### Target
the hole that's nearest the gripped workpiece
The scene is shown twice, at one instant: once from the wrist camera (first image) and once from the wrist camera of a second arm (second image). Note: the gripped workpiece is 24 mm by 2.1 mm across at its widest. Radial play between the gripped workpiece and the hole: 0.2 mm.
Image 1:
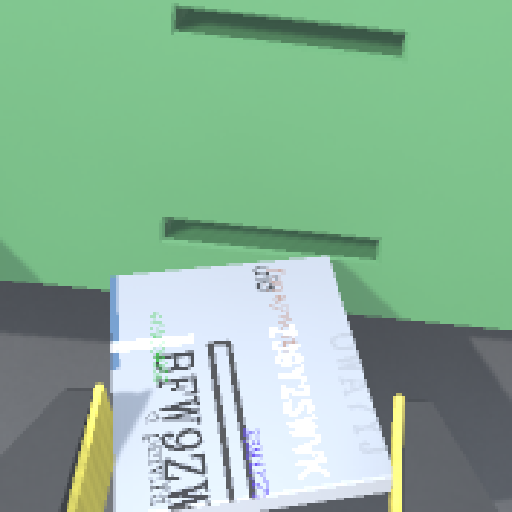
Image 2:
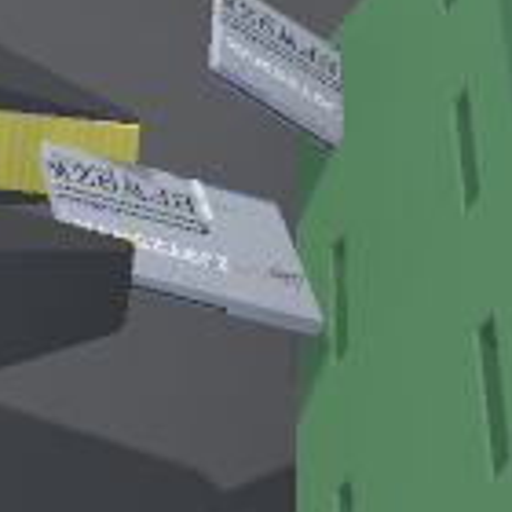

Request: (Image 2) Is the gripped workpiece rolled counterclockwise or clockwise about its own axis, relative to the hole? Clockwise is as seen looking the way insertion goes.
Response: Counterclockwise
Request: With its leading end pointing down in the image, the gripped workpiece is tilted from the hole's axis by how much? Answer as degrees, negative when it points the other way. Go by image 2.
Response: -15
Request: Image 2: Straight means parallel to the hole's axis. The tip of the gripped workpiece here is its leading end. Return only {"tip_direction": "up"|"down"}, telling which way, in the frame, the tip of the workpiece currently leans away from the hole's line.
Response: {"tip_direction": "up"}
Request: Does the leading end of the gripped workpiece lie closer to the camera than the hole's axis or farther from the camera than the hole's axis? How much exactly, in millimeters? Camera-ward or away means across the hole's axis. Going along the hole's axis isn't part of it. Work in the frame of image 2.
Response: Farther, 5 mm
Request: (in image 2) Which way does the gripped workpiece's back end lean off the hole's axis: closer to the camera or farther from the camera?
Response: Closer
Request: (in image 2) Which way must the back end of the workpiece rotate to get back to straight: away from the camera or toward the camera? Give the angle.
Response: Away from the camera, 9°
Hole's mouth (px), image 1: [271, 241]
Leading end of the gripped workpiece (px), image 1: [221, 272]
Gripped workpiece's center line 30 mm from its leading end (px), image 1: [256, 486]
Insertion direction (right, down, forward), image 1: [-0.02, -0.35, 0.94]
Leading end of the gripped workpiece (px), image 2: [296, 267]
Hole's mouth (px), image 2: [337, 296]
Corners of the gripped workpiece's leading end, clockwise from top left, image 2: [276, 202], [325, 322], [318, 336], [269, 215]
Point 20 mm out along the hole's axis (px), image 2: [198, 211]
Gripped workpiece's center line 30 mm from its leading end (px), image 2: [71, 208]
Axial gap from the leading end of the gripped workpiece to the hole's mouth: 4 mm
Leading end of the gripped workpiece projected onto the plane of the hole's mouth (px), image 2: [326, 285]
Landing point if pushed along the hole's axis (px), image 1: [227, 253]
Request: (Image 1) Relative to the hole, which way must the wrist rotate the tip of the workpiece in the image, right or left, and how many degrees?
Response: Right, 16 degrees
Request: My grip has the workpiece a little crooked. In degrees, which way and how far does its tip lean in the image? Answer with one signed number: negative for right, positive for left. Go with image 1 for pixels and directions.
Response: 16°
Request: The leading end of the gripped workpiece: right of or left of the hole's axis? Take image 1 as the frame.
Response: Left
